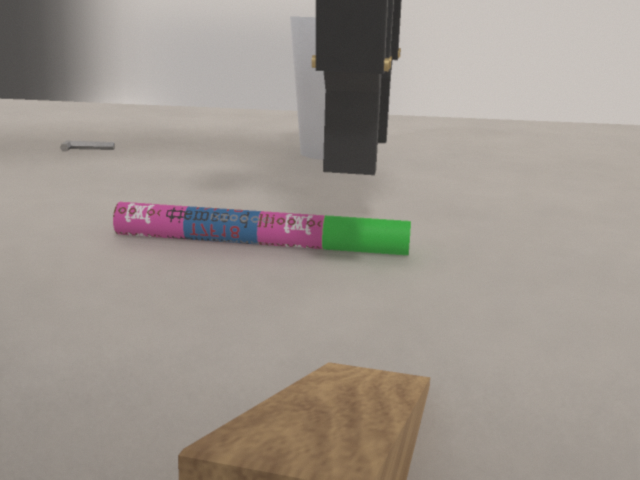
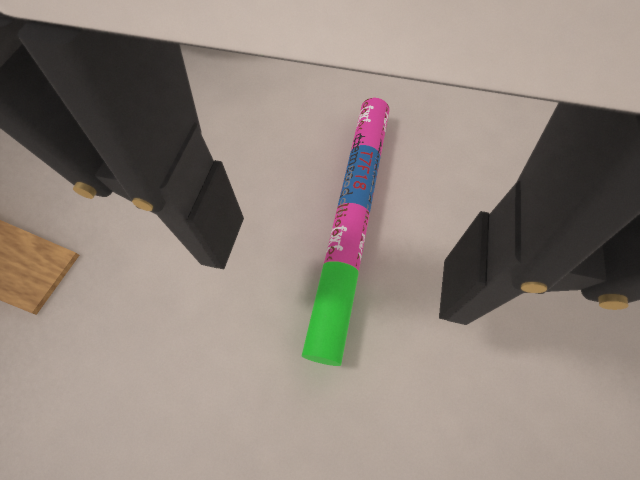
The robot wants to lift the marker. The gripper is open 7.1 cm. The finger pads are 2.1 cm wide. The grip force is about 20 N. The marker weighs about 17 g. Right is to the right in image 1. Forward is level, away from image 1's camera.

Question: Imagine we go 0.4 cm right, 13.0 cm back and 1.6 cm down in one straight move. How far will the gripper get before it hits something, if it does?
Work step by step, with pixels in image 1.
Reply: Path of the gripper's tip: (358, 154) to (392, 290)
Height above the table: 4.6 cm to 3.0 cm
Nothing is in the way.
Answer: All the way
